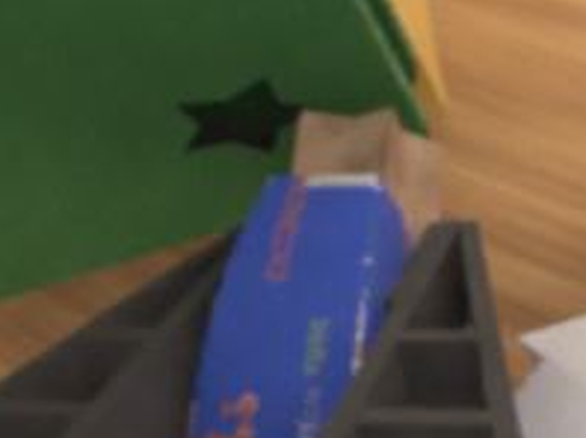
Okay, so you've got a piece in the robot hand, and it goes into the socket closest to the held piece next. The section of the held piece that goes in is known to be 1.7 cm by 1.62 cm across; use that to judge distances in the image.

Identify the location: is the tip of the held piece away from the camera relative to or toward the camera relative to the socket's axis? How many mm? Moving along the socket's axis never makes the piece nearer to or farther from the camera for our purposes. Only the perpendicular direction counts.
Away, 1 mm

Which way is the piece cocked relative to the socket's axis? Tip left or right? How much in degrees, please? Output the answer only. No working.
Right, 15 degrees

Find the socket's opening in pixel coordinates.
(243, 120)

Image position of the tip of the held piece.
(365, 136)

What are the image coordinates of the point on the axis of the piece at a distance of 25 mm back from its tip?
(343, 354)

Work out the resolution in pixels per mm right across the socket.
8.9

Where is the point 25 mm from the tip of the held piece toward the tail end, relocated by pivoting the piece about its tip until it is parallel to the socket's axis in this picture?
(405, 347)

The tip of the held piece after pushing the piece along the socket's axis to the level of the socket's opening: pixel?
(360, 105)
